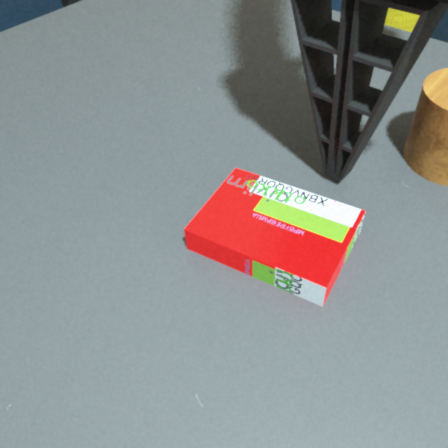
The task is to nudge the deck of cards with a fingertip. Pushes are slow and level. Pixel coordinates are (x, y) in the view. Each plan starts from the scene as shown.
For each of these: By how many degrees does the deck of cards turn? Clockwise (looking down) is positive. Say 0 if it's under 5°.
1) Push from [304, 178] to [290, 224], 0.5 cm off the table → 12
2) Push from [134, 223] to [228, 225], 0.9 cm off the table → 0
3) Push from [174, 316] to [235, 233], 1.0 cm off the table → 18
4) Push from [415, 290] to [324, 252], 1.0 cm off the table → 0
